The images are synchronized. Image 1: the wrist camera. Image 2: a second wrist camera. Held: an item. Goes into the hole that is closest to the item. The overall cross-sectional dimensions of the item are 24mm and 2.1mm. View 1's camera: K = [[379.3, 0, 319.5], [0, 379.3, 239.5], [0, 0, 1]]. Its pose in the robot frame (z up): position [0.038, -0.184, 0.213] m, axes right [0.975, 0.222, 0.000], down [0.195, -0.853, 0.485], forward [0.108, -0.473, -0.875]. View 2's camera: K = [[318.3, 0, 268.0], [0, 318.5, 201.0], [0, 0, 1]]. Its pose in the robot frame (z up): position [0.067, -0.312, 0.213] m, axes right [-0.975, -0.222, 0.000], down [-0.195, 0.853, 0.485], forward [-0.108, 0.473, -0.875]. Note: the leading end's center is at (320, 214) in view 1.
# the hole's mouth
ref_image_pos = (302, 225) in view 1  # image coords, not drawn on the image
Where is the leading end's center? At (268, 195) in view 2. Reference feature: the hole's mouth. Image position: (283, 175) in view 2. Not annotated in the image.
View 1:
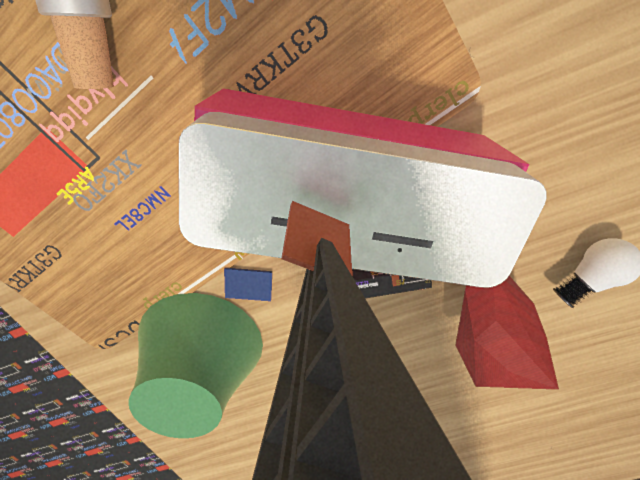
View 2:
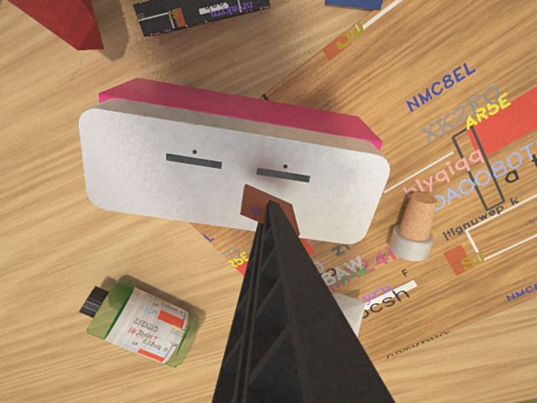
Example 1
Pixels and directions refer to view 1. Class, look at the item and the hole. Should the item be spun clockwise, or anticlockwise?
anticlockwise
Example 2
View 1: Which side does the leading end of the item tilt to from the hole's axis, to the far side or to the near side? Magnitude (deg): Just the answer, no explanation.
near side, 8.3°
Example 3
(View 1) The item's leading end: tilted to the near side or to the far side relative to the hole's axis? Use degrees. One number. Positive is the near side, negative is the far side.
8.3
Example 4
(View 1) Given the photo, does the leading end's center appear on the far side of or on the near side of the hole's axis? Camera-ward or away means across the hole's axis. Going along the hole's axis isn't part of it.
near side
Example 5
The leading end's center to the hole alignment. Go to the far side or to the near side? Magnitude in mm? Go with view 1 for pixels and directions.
far side, 8 mm
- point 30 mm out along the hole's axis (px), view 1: (298, 265)
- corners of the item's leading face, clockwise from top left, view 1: (292, 200), (349, 224), (346, 227), (290, 204)
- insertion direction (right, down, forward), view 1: [0.00, -0.48, 0.87]
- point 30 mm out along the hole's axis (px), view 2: (286, 207)
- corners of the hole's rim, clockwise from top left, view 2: (257, 167), (310, 175), (309, 182), (256, 174)
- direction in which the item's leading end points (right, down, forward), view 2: [-0.03, -0.35, 0.93]
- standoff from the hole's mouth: 6 mm
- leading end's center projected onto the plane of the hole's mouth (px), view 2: (268, 189)
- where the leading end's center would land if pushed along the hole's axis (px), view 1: (320, 207)
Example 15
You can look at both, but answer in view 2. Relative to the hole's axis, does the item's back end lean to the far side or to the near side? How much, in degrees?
near side, 8.2°
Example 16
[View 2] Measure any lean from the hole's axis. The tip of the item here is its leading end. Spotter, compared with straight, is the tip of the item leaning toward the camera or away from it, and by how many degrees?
Away from the camera, 8.2°
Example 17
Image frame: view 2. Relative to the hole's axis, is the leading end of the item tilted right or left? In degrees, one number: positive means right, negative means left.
-2.0
